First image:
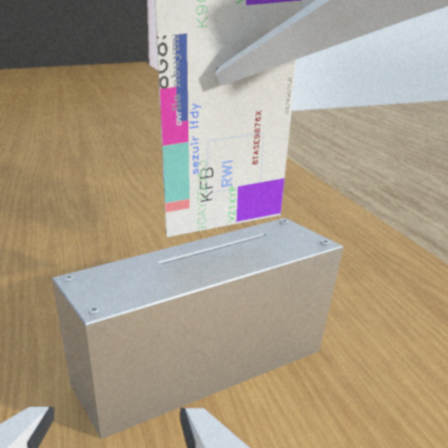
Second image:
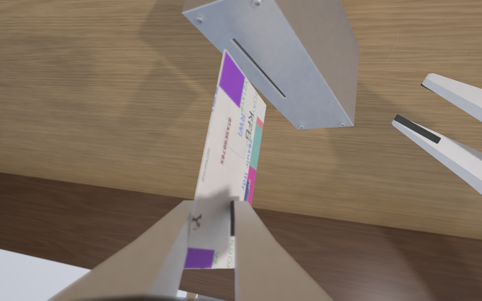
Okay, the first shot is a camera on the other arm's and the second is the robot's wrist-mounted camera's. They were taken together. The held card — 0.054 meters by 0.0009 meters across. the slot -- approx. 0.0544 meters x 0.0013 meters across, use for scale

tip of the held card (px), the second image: (248, 81)
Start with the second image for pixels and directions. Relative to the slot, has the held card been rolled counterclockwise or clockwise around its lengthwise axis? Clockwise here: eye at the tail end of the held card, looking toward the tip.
clockwise
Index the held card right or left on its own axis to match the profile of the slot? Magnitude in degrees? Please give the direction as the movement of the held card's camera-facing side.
10 deg left
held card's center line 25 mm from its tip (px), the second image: (240, 129)
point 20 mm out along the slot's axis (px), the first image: (217, 203)
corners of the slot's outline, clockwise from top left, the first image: (162, 261), (262, 234), (264, 235), (163, 262)
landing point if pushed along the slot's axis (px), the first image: (223, 242)
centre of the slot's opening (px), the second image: (262, 72)
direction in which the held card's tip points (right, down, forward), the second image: [0.16, -0.95, 0.27]
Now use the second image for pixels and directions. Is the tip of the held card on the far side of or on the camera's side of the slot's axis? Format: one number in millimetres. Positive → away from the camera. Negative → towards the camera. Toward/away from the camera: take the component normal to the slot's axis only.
-4
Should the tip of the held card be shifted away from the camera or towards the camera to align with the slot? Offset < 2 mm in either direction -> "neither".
away
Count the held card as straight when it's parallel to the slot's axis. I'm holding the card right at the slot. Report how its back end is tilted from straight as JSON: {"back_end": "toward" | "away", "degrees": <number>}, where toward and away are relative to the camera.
{"back_end": "away", "degrees": 2}
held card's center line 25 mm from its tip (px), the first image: (226, 167)
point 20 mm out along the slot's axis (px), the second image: (255, 109)
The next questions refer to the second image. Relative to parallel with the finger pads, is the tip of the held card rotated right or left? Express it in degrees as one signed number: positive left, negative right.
-9
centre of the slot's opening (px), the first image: (215, 247)
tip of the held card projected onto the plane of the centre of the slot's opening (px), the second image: (251, 66)
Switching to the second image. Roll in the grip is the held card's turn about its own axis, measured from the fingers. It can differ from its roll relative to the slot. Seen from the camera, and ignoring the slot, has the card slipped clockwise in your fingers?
No
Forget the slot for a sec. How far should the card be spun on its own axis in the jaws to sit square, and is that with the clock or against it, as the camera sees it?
24 degrees with the clock
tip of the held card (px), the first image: (224, 225)
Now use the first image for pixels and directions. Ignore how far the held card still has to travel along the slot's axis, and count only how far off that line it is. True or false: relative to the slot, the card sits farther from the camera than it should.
True
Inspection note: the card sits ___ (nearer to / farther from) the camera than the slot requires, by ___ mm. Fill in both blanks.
Farther from, 6 mm
